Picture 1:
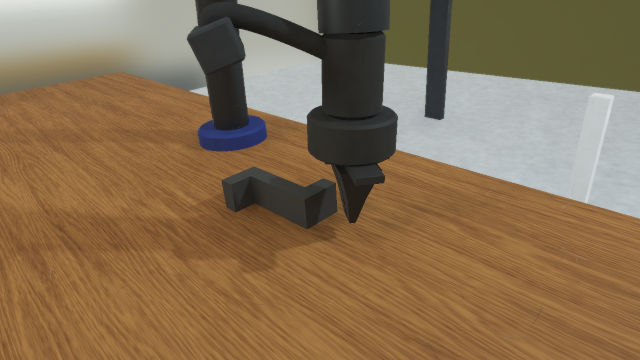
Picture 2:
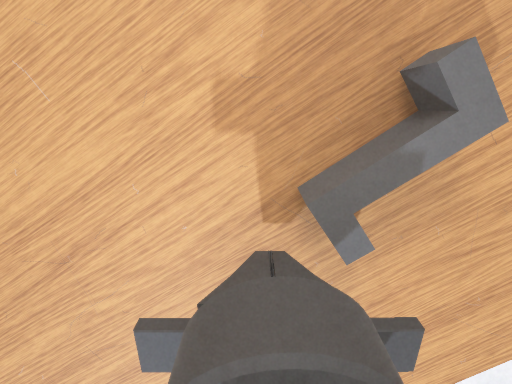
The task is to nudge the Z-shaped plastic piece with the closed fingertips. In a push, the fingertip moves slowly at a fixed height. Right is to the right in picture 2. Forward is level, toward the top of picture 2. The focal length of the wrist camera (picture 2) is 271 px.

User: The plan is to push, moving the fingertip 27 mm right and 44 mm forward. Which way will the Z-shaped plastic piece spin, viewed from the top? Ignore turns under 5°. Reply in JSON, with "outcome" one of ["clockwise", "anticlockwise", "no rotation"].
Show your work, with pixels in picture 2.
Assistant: The push goes from (269, 254) to (326, 174).
In picture 2, it goes mostly up.
The center of mass is at (387, 159).
The push's line passes left of the center of mass.
Pushing up, left of the center of mass, turns it clockwise.
Answer: {"outcome": "clockwise"}

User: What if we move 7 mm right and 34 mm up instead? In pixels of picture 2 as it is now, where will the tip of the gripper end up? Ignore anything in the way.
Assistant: (290, 295)

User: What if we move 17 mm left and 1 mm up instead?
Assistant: (238, 254)
